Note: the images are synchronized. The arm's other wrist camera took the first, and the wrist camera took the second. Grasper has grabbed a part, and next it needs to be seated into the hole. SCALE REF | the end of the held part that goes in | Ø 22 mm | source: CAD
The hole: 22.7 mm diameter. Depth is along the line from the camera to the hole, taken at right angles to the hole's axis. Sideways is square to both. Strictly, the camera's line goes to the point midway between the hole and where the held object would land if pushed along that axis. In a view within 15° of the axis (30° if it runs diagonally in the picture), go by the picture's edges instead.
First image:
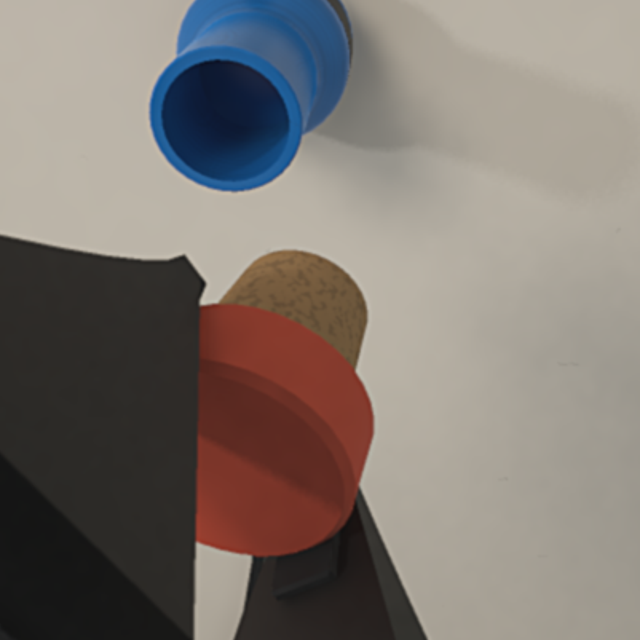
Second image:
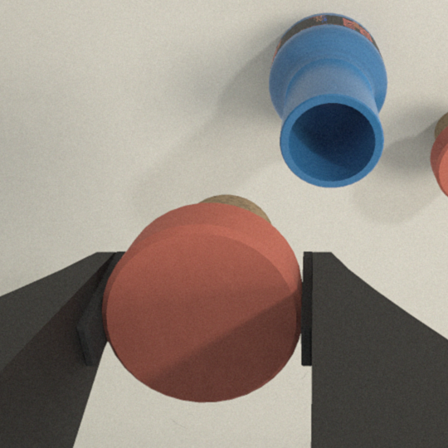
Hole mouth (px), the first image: [225, 122]
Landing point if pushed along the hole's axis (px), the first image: [320, 209]
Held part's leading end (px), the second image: [227, 239]
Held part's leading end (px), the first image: [302, 306]
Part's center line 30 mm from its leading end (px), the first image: [222, 464]

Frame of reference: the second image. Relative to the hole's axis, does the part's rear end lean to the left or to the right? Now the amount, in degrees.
Right, 1 degree

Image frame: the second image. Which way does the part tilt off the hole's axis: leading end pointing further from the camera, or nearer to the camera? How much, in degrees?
Further, 12 degrees

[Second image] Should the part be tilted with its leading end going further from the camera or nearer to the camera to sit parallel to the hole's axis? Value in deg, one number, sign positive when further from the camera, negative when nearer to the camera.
-12
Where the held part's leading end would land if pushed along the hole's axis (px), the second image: [246, 164]
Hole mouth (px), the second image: [331, 143]
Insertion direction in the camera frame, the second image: [0.00, -0.44, 0.90]
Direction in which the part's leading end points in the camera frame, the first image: [0.20, -0.50, 0.84]

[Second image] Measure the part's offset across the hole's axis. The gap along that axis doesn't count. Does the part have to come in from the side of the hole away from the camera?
Yes

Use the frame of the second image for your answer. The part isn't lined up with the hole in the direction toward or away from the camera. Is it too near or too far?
Too far
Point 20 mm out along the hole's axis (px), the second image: [334, 181]
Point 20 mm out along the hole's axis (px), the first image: [200, 164]
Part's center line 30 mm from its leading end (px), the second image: [203, 317]
